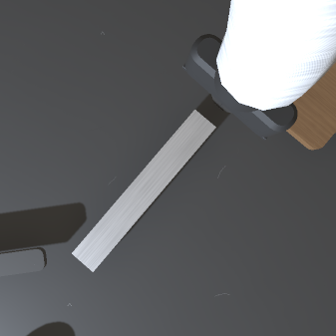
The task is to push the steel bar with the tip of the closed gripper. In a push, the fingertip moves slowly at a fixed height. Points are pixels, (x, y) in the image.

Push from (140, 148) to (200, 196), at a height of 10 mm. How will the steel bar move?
It slides, and turns clockwise by about 40° (seen from above).

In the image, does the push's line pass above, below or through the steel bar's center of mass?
Above it

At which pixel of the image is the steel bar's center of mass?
(144, 189)

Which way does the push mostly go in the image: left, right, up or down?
right
